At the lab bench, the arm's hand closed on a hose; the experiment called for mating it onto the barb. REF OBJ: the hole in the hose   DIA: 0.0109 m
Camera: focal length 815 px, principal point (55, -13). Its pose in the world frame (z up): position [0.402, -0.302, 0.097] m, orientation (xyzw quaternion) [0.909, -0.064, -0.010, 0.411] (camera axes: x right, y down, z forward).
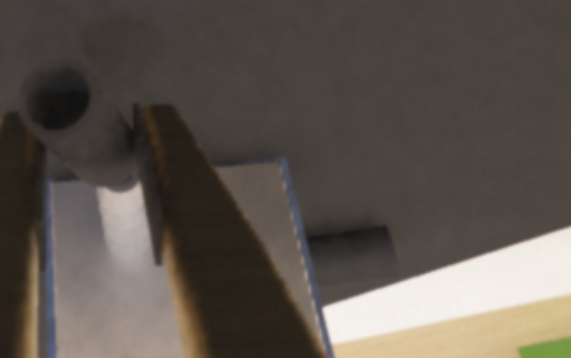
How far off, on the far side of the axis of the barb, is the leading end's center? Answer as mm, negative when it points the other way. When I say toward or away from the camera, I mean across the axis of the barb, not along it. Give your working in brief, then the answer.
Leading end at (104, 152), barb at (120, 174)
Gap along the axis ≈ 8.5 mm
Pushed straight on, it lands at (108, 173)
Its miss has a component of 2.1 px to the far side
Scale that way ≈ 4.54 px/mm
Offset = 2.1 / 4.54 = 0.5 mm
So: 0.5
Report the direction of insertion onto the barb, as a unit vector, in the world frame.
[0.00, -1.00, 0.00]
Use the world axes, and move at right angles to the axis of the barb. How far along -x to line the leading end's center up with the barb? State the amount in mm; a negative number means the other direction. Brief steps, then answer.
Move right ≈ 2.3 mm, along [1.00, 0.00, -0.05]
Move to the far side ≈ -0.5 mm, along [-0.05, 0.00, -1.00]
x: 2.3 × 1.0 + -0.5 × -0.05 = 2.3 mm
So: -2.3
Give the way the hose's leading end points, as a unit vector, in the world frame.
[0.19, -0.96, -0.20]
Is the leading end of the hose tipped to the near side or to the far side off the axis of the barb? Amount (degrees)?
11° to the far side
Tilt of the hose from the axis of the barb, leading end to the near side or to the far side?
Far side
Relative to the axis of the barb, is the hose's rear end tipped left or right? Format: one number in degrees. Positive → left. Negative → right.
12
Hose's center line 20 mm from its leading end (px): (75, 118)
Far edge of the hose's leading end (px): (98, 119)
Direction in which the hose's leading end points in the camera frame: [0.30, 0.46, 0.84]
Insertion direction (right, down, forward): [0.13, 0.65, 0.75]
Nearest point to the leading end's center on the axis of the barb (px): (117, 152)
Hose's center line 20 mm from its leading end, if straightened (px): (95, 94)
